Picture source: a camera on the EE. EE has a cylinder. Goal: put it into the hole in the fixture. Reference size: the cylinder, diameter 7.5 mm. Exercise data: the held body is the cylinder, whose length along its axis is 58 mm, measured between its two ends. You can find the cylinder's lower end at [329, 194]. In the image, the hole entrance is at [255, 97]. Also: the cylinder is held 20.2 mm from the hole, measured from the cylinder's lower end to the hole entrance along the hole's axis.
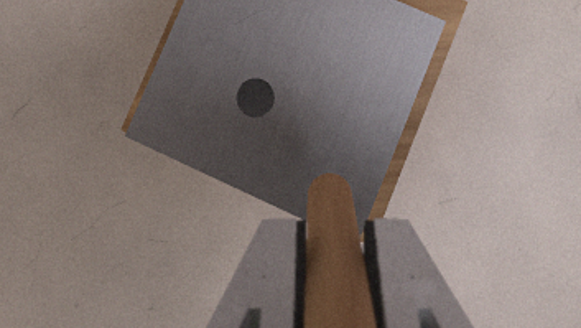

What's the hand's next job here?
Swing the cylinder's rear end 3° left, pivoting on its tip. Move the cylinder 16 mm left and 13 mm toward the top of the picture. Then push it straight in.
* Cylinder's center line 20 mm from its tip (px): [333, 242]
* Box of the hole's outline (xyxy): [236, 78, 274, 117]
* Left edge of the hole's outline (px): [236, 97]
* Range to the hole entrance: 14.1 cm
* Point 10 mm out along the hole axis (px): [248, 106]
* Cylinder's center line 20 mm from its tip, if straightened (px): [325, 237]
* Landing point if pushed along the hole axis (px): [332, 163]
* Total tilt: 3°
